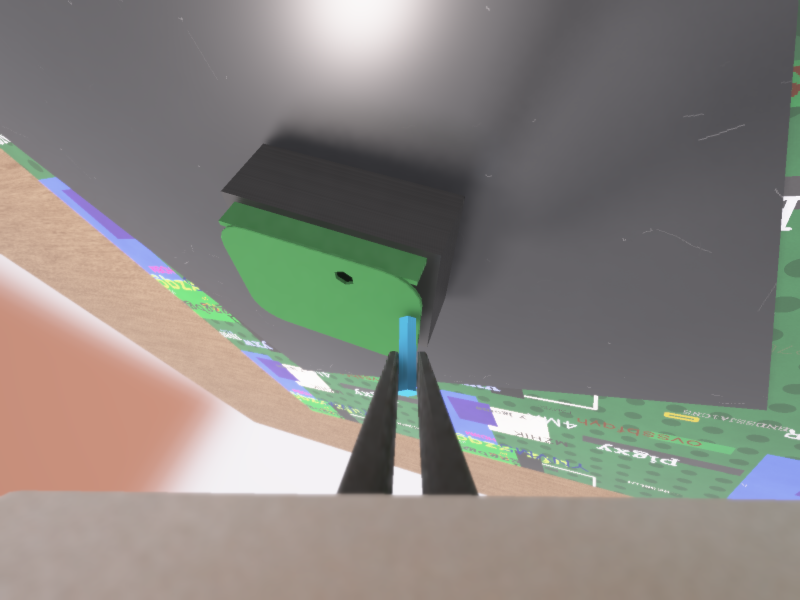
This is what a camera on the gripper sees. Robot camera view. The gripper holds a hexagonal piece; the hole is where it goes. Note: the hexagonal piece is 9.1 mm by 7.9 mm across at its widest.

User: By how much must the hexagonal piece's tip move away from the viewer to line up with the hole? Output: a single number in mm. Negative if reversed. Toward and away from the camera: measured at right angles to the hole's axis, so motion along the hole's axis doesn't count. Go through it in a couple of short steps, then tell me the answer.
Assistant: Tip at (407, 320), hole at (344, 278)
Gap along the axis ≈ 2.7 mm
Pushed straight in, it lands at (409, 315)
Its miss has a component of 5.7 px away from the viewer
Scale that way ≈ 1.03 px/mm
Offset = 5.7 / 1.03 = 5.5 mm
Answer: -5.5
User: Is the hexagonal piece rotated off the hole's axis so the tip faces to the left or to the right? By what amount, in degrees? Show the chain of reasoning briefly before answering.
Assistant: Tip at (407, 320)
30 mm back along its center line: (407, 379)
If it were straight, that would be at (385, 374)
The difference has a component of 22.0 px to the right
At about 2.23 px/mm, that's 22.0 / 2.23 = 9.9 mm
Its tail end leans asin(9.9 / 30) = 19° that way, so its tip points to the left
Answer: Left, 19°
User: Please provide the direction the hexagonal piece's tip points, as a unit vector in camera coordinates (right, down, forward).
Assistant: [0.01, -0.85, 0.53]
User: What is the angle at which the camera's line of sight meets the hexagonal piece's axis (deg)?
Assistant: 61°
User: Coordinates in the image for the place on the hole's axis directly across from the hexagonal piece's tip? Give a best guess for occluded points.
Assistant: (341, 282)
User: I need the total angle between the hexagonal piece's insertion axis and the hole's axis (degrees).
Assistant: 20°
